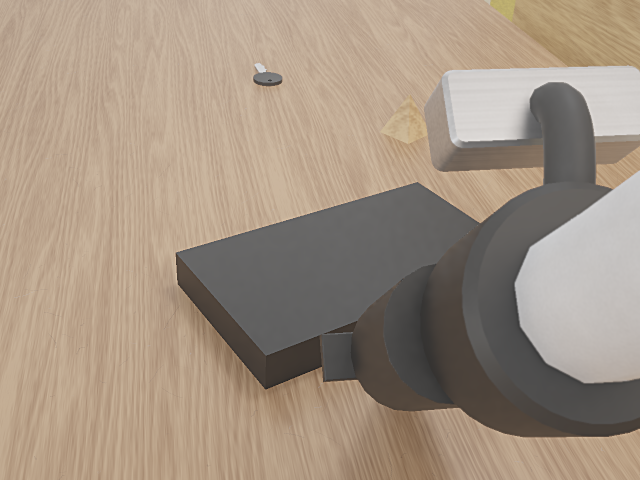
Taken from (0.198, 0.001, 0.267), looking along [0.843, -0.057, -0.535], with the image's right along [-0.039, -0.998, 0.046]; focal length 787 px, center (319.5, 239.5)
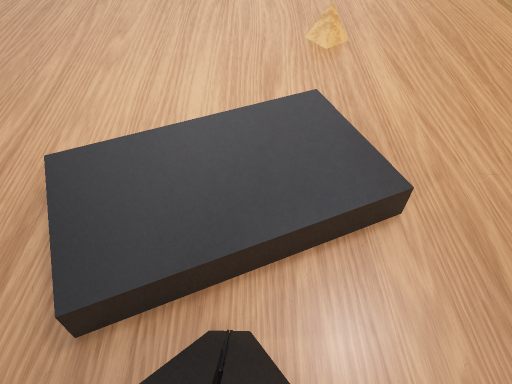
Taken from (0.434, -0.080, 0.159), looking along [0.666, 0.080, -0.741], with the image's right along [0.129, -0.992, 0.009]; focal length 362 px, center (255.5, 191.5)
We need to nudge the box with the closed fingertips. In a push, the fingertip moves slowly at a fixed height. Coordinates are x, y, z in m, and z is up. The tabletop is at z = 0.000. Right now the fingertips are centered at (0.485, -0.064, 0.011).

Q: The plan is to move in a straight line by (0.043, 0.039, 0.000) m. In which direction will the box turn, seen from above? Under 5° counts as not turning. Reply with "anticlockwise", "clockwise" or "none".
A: clockwise

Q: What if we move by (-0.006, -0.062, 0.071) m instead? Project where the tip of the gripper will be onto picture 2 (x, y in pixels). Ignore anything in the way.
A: (478, 293)
